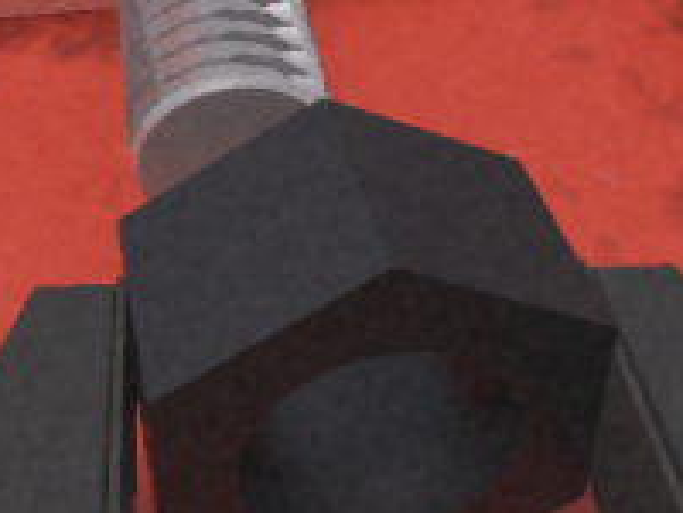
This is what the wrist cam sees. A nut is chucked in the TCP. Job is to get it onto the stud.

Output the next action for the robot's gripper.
Tilt the nut's rear end 5° to the left and 3° away from the viewer, pivoting on its leading end. Shift the nut 5.2 mm to the left. Then push it straight on.
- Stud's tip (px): (236, 161)
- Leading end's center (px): (319, 270)
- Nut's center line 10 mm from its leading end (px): (353, 370)
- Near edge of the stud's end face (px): (221, 89)
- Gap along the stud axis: 13.7 mm
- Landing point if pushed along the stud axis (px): (292, 149)
